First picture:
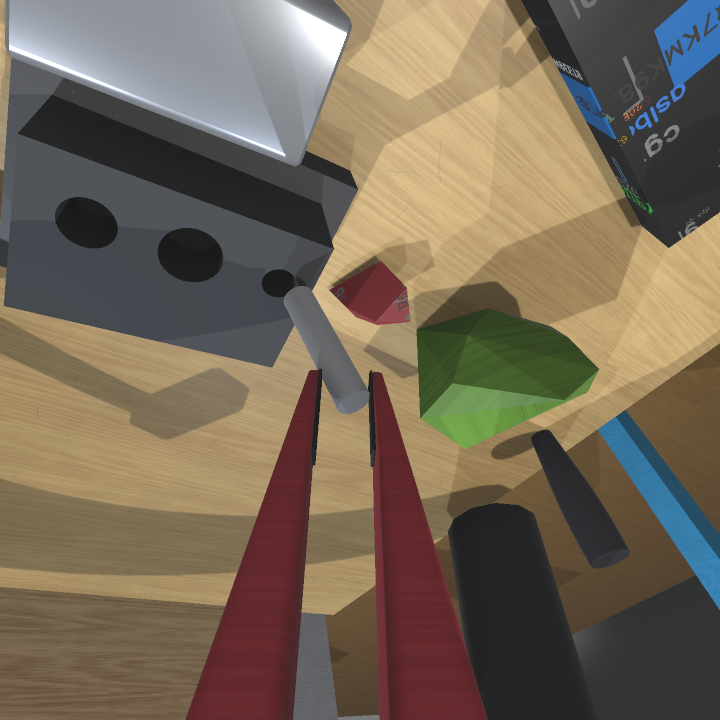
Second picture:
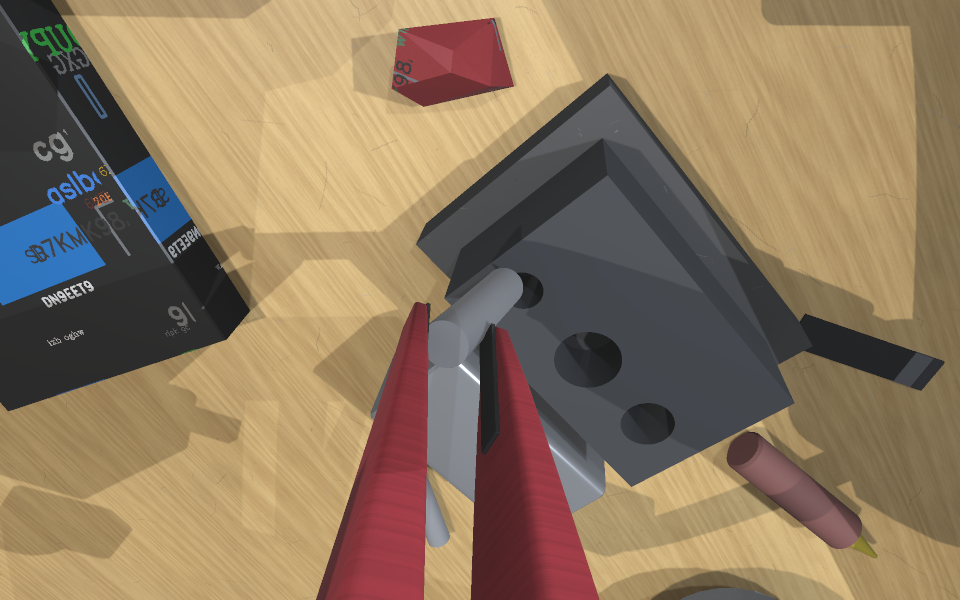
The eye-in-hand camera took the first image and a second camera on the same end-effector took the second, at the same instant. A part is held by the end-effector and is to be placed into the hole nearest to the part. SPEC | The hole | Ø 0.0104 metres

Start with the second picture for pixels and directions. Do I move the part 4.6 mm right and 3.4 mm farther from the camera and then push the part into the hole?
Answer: No. Tilt the part's tail end 12° right and 11° farther from the camera, pivoting on its tip. Then make that move, and slide it straight in.

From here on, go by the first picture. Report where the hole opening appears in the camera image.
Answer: x=278, y=283

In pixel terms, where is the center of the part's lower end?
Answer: x=298, y=298

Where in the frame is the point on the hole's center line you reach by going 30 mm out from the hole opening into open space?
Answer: x=286, y=347

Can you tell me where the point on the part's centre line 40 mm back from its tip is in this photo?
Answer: x=351, y=397

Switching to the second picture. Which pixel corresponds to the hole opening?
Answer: x=522, y=290

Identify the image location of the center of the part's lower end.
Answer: x=504, y=286

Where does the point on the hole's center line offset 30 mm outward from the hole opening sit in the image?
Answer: x=513, y=358

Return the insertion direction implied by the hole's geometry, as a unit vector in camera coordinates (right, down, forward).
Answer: [0.12, -0.49, 0.86]

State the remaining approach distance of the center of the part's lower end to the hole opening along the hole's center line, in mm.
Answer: 5.5 mm

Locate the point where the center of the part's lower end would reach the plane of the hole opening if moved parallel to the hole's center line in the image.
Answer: x=506, y=276

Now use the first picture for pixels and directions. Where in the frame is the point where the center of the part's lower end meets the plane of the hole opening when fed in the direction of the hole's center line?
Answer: x=296, y=287

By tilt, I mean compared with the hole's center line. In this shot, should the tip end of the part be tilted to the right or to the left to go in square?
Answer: It should be tilted to the right.
